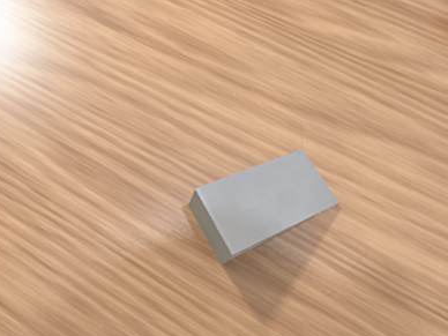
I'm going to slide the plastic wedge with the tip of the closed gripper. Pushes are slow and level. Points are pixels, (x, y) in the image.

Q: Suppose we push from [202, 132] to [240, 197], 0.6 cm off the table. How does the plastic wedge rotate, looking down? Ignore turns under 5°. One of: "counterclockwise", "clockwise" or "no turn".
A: no turn

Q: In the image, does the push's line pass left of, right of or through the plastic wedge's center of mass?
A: Through it

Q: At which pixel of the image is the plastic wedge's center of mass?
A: [251, 207]

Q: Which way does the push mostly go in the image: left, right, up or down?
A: down
